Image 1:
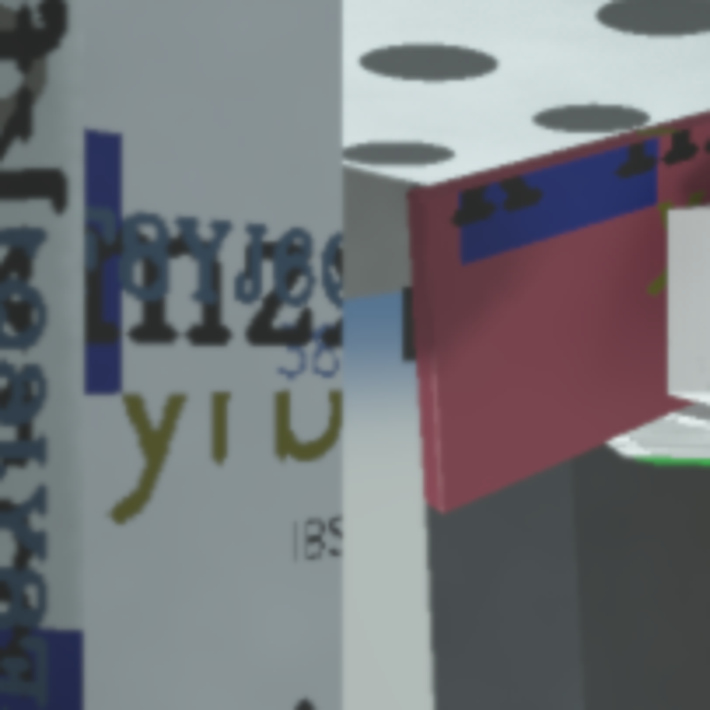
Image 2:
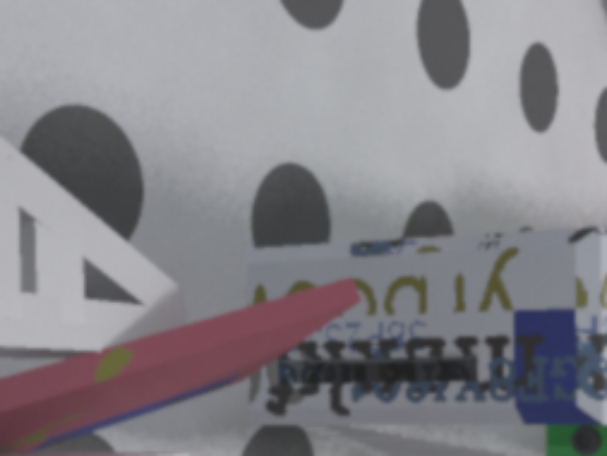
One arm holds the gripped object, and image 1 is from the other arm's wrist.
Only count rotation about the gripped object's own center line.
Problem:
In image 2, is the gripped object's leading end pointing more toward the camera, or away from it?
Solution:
Away
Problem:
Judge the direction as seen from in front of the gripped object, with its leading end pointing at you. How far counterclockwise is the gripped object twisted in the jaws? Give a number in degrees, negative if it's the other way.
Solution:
-16
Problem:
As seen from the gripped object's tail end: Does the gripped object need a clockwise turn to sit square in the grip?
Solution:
Yes
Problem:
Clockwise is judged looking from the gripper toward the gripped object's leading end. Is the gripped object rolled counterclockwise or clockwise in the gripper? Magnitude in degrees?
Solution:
16° counterclockwise
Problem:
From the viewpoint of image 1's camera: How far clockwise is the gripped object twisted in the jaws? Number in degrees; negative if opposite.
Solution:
16
